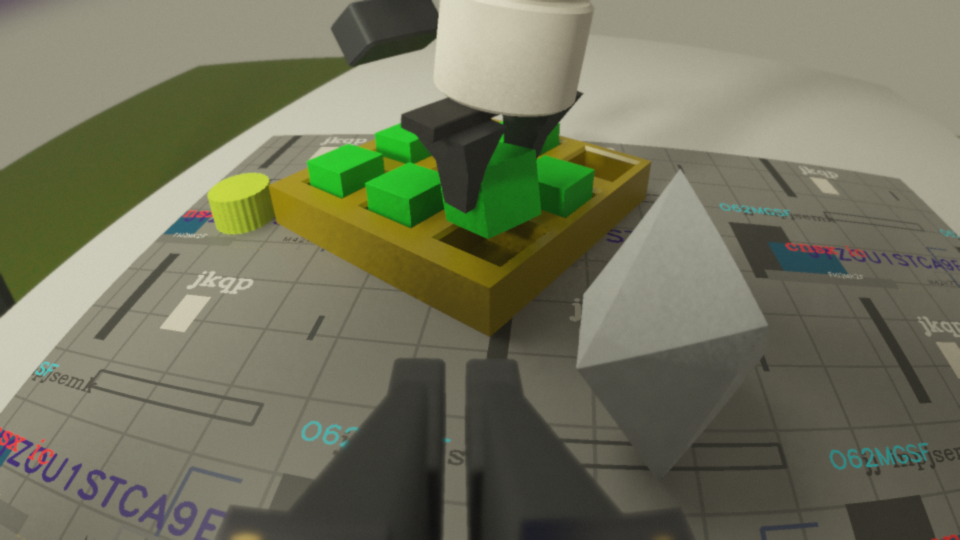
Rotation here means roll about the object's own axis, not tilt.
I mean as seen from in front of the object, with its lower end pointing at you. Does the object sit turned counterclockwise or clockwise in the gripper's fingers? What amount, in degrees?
Counterclockwise, 13 deg
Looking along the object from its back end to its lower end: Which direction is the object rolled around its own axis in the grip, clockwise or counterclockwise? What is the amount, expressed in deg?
Clockwise, 13 deg
